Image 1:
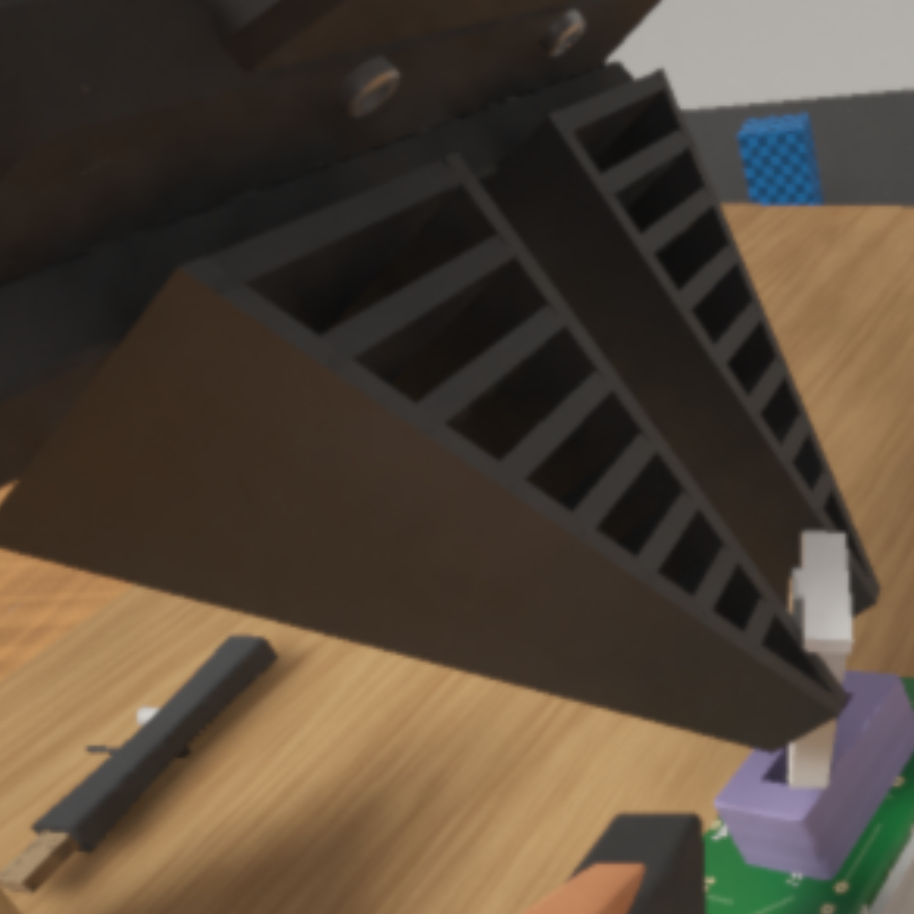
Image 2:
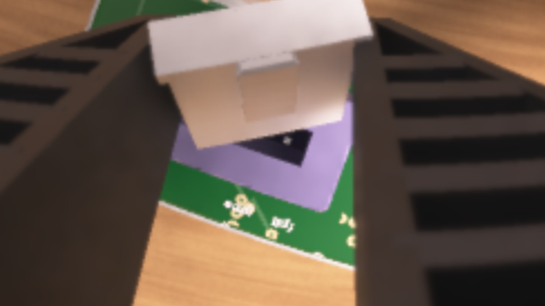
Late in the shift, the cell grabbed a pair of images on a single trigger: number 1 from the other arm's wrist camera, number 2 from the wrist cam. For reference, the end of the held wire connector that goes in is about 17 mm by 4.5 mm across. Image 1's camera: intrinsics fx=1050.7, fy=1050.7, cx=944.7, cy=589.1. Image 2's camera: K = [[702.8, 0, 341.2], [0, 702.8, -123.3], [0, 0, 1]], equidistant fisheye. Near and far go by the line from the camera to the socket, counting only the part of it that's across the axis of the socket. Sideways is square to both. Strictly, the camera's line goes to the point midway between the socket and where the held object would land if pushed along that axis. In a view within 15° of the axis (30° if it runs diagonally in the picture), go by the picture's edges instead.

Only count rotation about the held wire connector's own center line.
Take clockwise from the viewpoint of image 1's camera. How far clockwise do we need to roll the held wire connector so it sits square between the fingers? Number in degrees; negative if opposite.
+14.8

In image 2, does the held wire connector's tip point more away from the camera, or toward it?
away

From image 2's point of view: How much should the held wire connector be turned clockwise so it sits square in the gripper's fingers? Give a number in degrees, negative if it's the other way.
+14.8

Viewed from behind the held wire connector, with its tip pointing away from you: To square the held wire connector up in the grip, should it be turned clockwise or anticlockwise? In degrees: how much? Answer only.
14.8° clockwise
